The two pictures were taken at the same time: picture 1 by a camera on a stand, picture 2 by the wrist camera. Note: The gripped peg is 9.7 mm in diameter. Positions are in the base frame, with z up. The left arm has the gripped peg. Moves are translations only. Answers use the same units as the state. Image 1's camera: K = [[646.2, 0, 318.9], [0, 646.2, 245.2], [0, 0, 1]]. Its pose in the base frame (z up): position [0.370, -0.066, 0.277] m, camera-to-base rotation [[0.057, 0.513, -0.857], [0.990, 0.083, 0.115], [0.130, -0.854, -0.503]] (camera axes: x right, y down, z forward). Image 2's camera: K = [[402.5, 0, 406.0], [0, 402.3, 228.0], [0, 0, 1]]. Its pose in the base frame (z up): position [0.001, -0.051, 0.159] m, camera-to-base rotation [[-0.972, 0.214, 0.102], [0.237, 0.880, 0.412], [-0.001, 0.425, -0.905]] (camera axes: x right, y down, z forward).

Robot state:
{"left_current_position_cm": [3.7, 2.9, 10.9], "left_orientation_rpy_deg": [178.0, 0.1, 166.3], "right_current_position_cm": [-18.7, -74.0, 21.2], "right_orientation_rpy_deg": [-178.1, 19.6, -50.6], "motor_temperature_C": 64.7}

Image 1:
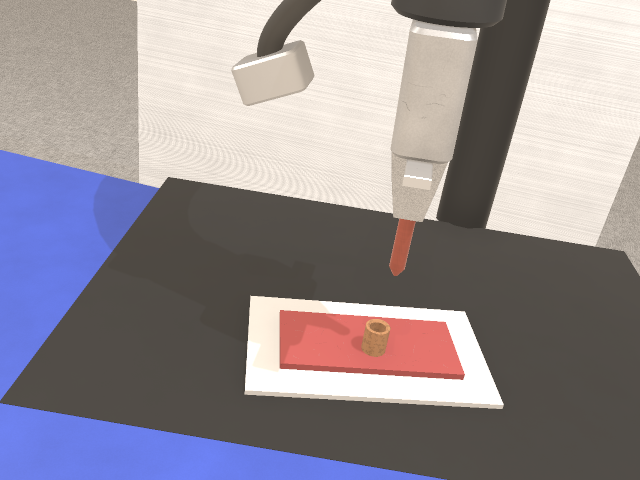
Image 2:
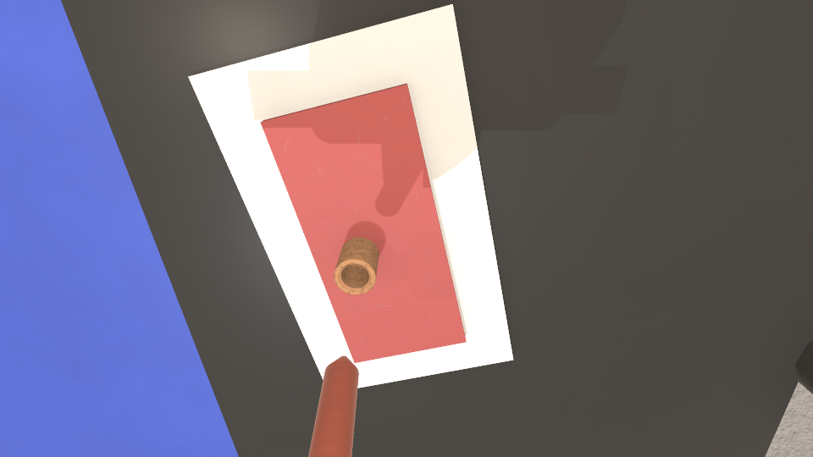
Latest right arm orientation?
[-178.1, 19.6, -50.6]

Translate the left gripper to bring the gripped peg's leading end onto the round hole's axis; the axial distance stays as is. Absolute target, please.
[3.7, 2.5, 10.9]
